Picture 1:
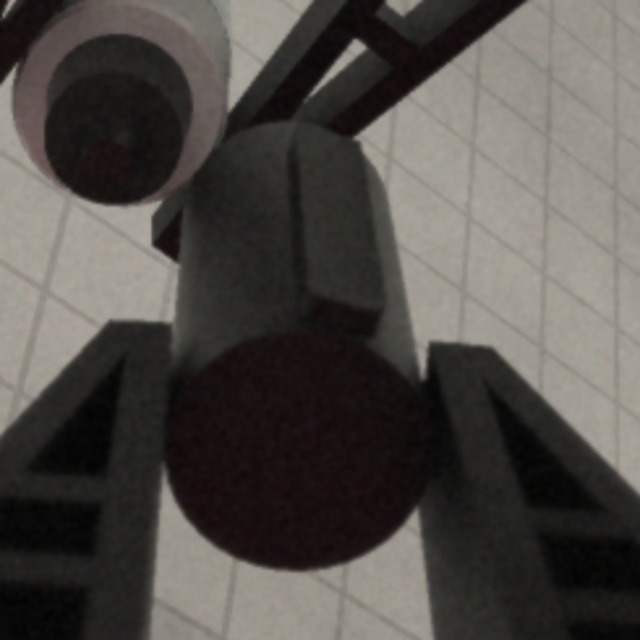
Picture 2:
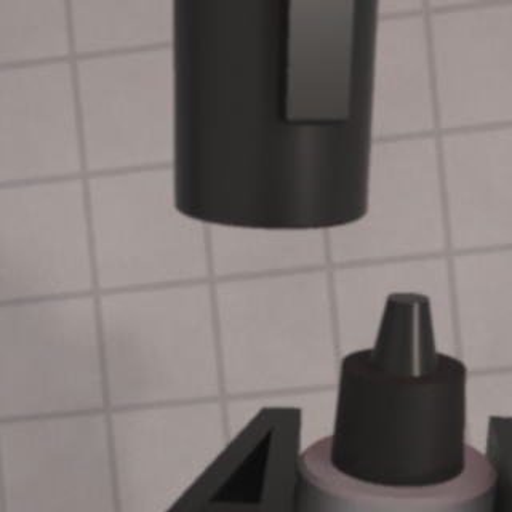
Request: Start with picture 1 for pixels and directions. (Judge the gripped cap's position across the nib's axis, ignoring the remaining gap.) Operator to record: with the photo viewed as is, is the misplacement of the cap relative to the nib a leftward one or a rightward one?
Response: Rightward
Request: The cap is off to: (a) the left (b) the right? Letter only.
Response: b
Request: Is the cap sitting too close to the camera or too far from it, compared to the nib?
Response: Too far
